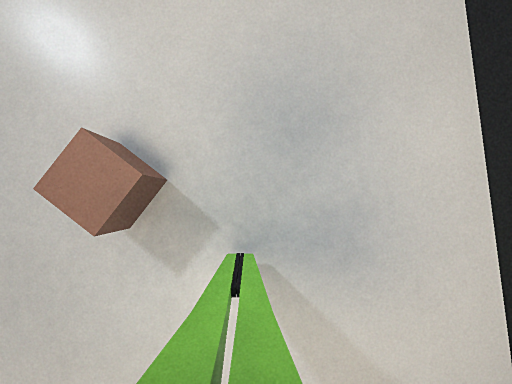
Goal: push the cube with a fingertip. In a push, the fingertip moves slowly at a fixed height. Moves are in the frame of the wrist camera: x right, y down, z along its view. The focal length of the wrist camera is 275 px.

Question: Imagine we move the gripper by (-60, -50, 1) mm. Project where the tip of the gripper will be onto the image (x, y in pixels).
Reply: (142, 174)

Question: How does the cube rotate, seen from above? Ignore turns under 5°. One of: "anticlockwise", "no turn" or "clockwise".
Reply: anticlockwise
